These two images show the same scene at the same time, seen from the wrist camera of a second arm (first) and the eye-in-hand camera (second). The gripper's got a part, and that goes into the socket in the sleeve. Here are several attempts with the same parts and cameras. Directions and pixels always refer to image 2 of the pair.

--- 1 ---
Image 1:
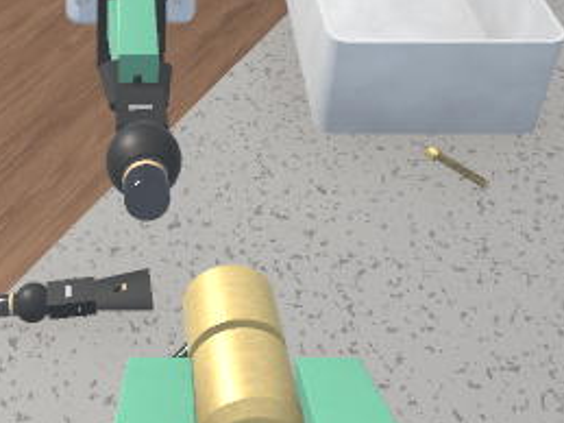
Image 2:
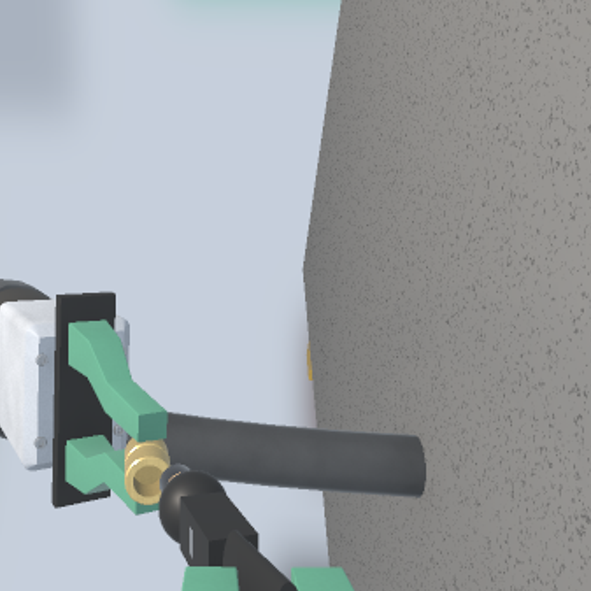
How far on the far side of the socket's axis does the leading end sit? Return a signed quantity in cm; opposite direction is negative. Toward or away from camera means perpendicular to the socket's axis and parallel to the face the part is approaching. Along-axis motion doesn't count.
-1.03
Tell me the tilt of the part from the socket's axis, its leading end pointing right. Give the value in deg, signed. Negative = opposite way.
-10
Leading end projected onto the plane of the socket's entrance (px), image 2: (167, 442)
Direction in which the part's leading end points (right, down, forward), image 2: [-0.28, 0.00, 0.96]

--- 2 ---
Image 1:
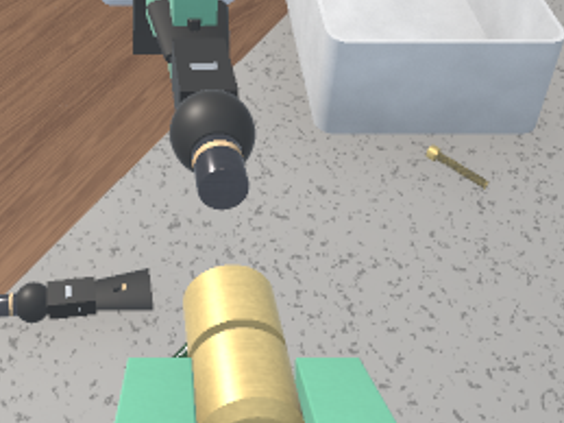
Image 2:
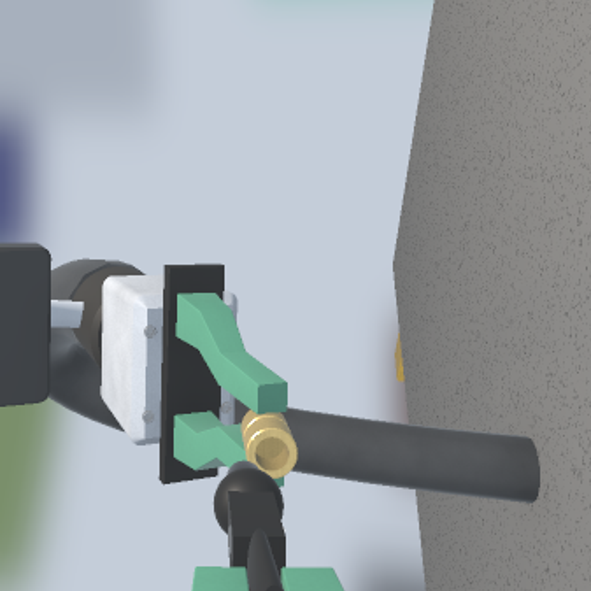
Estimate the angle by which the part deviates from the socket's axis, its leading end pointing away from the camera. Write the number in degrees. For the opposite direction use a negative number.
0
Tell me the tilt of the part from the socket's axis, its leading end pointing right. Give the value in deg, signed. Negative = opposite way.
0
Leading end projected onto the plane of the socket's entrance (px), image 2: (240, 456)
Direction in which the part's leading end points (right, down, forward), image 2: [0.01, -0.01, 1.00]
